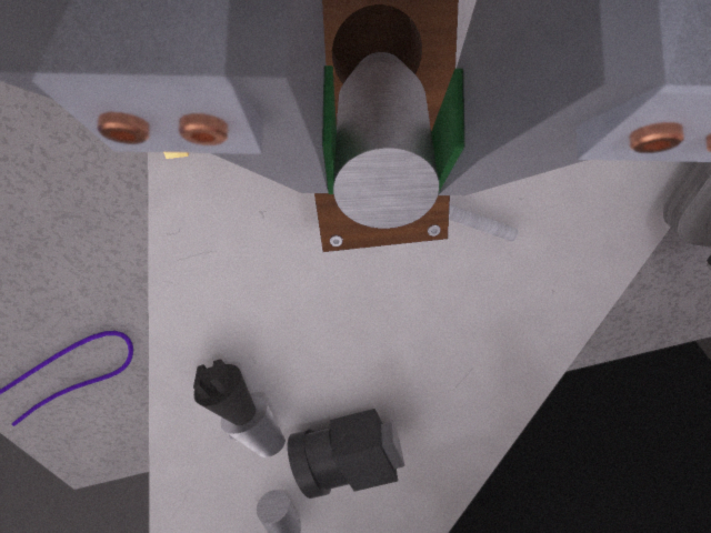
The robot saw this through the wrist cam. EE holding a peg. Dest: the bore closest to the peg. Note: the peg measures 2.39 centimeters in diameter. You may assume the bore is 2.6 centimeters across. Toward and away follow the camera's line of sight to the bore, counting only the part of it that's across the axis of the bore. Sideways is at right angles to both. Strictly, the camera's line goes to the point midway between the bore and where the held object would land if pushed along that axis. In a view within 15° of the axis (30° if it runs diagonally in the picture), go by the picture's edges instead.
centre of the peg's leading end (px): (380, 76)
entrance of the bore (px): (377, 53)
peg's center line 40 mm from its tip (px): (384, 163)
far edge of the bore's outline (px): (390, 95)
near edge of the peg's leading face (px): (372, 53)
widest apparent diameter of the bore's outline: 95 px
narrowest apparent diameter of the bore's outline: 89 px
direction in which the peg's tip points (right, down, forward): [0.00, -0.76, 0.65]
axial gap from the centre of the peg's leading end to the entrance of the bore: 2.2 mm
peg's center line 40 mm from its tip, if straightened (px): (400, 136)
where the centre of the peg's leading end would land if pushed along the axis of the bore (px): (379, 73)
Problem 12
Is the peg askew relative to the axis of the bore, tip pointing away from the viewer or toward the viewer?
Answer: toward
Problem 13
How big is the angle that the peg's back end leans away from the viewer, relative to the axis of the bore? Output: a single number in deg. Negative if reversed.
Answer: 8.2
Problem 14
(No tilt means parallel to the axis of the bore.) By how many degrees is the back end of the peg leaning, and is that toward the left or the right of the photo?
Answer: 7.9°, toward the left.
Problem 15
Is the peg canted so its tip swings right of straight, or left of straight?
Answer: Right
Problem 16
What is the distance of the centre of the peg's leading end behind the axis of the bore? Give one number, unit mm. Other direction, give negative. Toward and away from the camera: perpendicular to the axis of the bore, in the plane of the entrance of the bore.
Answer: 5.6
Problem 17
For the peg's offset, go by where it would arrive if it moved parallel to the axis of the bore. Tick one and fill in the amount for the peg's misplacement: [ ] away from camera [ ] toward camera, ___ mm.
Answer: Away from camera, 5.6 mm
